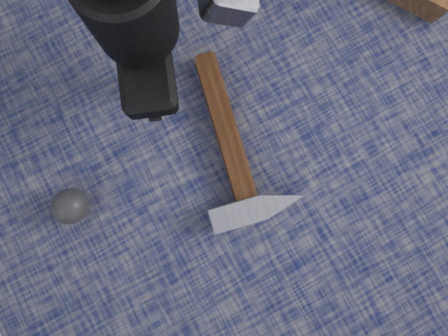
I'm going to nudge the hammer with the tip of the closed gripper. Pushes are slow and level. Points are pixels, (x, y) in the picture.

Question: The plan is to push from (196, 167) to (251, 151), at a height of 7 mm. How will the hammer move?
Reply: It slides, and turns clockwise by about 35° (seen from above).

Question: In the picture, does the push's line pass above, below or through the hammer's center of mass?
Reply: Above it

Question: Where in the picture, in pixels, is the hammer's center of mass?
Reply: (244, 202)

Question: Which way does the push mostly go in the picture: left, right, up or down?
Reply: right
